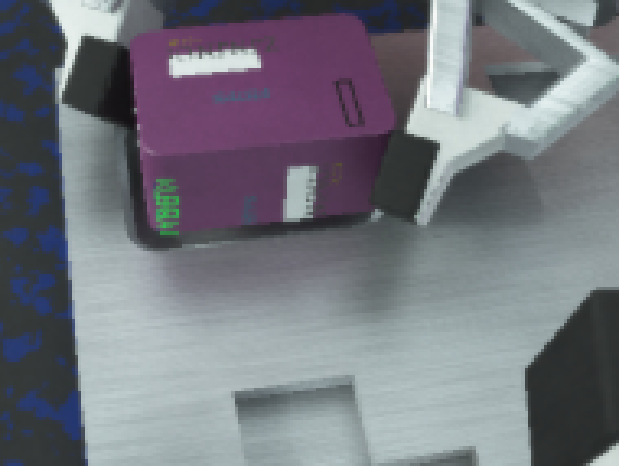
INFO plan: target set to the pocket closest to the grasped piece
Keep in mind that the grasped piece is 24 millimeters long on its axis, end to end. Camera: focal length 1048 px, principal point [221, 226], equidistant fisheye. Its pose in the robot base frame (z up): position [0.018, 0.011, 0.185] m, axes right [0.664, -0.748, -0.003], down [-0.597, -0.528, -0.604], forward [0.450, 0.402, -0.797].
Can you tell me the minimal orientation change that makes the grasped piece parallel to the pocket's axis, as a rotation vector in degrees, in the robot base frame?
[0, 0, 0]

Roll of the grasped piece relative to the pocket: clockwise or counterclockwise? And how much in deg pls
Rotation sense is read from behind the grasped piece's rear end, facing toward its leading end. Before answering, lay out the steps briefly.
Across its leading end, its midline runs from [144, 172] to [366, 148]
Matched to the pocket, that would run from [144, 173] to [365, 147]
So it's rolled about 1° clockwise
So: Clockwise, 1 degree

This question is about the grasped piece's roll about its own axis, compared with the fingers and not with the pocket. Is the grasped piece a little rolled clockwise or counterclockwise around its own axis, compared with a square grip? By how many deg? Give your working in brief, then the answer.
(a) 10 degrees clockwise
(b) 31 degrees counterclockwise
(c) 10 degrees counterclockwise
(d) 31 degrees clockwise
Across its leading end, its midline runs from [144, 172] to [366, 148]
Square in the fingers, that would run from [155, 127] to [363, 195]
So it's rolled about 31° counterclockwise
So: b

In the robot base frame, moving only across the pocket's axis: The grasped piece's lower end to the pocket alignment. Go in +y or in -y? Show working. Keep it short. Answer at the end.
Move right ≈ -2.1 mm, along [0.63, -0.77, 0.00]
Move away from the camera ≈ 1.9 mm, along [0.77, 0.63, 0.00]
y: -2.1 × -0.77 + 1.9 × 0.63 = 2.8 mm
So: +y

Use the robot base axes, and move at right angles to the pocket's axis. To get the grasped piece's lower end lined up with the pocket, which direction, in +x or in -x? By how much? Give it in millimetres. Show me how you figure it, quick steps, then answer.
Move right ≈ -2.1 mm, along [0.63, -0.77, 0.00]
Move away from the camera ≈ 1.9 mm, along [0.77, 0.63, 0.00]
x: -2.1 × 0.63 + 1.9 × 0.77 = 0.1 mm
So: +x, 0.1 mm

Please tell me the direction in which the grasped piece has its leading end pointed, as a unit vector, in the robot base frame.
[0.00, 0.00, -1.00]

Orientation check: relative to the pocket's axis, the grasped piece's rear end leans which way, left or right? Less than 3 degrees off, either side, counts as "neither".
neither

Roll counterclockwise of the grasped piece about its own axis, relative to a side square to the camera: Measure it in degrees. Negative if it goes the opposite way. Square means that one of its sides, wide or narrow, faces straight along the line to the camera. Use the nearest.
11

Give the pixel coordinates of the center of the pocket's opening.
[246, 164]

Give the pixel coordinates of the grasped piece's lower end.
[256, 160]

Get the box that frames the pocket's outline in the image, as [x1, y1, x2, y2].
[121, 92, 381, 247]

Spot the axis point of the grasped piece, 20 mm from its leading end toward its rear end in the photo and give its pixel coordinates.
[258, 92]

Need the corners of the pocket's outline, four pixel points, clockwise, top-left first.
[121, 117], [342, 92], [381, 216], [137, 247]

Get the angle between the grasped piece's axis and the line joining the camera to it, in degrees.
41 degrees

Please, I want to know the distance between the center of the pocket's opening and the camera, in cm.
22.3 cm

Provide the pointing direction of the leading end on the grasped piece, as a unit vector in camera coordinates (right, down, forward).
[0.00, 0.60, 0.80]

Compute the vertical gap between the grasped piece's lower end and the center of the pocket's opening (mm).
3.8 mm

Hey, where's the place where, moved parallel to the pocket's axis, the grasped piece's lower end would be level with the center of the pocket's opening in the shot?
[256, 171]
